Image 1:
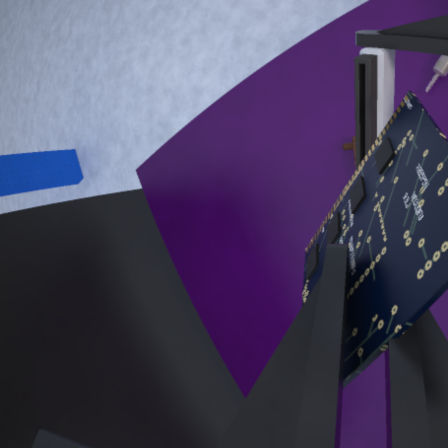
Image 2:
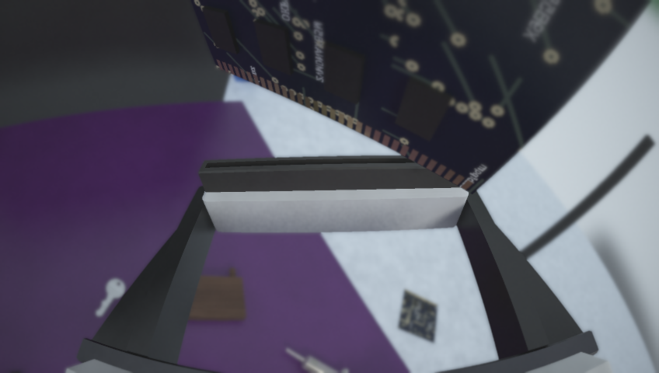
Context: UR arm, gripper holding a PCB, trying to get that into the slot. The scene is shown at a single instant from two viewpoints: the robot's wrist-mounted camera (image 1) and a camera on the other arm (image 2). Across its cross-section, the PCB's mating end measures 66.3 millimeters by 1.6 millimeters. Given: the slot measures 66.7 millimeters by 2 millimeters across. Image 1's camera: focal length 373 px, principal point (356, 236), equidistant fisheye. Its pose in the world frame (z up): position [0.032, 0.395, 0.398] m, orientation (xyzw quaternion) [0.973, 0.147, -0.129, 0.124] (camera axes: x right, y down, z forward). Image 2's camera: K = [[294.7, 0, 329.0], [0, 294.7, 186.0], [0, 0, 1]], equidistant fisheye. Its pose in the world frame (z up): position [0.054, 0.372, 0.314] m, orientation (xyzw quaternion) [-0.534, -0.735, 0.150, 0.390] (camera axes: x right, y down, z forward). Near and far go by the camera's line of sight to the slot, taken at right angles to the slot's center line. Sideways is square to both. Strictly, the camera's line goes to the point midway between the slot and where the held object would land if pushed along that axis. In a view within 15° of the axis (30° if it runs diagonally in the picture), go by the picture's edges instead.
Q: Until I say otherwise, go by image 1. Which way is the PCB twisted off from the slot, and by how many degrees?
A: Clockwise, 31°
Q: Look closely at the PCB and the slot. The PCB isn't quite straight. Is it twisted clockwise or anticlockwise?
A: clockwise
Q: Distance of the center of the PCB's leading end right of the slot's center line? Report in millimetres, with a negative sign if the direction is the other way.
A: +2.0
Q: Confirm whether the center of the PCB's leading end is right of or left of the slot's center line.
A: right
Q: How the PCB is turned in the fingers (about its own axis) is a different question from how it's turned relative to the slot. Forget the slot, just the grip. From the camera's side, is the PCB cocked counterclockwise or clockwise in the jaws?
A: clockwise
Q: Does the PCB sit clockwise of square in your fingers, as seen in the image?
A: Yes
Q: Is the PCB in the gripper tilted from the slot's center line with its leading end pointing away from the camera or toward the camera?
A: away
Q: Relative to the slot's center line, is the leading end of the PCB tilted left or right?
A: left
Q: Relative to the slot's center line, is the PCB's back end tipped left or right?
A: right
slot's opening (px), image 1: (362, 157)
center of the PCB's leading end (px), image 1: (353, 178)
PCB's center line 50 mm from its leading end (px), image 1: (366, 292)
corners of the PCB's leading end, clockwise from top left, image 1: (406, 93), (411, 96), (311, 247), (307, 246)
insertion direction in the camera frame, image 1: [0.37, -0.59, 0.72]
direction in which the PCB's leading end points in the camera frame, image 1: [-0.06, -0.61, 0.79]
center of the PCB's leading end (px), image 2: (331, 116)
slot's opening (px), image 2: (334, 161)
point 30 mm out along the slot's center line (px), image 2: (332, 37)
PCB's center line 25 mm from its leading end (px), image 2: (332, 17)
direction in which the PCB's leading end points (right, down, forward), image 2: [0.00, 0.38, 0.92]
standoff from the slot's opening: 13.5 mm
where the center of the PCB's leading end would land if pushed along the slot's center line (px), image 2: (332, 166)
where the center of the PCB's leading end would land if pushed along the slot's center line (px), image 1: (368, 159)
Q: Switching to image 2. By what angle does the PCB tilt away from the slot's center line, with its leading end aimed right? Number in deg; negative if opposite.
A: -1
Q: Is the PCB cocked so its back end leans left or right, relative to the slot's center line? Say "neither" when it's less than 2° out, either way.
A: neither
